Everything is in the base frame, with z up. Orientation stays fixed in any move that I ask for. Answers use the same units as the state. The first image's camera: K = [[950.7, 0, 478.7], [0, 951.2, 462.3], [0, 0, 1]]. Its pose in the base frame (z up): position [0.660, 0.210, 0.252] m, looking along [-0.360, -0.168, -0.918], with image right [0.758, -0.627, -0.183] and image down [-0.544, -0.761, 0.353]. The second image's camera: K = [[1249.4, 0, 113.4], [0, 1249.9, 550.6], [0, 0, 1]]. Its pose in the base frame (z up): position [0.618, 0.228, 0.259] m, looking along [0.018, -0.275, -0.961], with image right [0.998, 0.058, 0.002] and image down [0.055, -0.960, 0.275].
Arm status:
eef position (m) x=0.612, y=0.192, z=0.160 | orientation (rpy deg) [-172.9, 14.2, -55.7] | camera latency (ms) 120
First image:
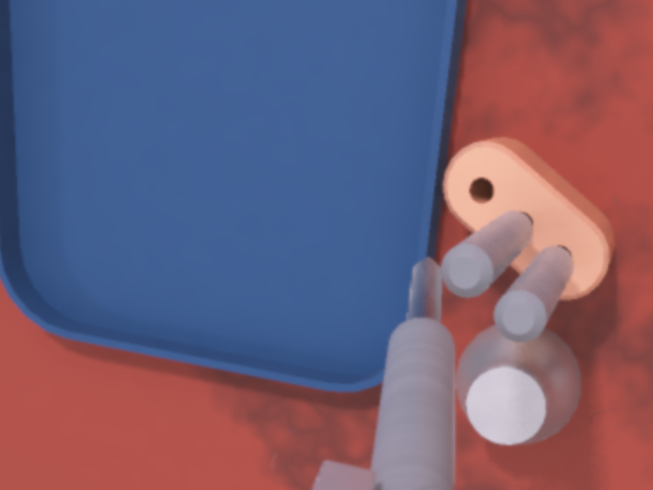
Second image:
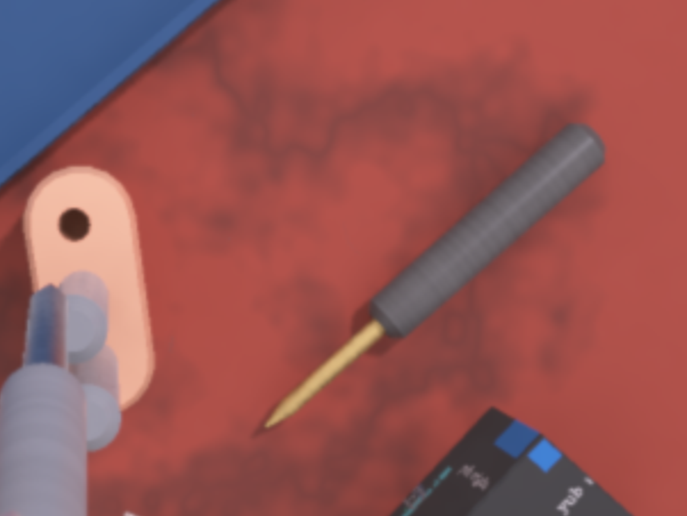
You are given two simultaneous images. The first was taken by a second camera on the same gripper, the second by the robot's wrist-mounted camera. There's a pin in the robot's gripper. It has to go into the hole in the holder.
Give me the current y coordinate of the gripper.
0.192 m
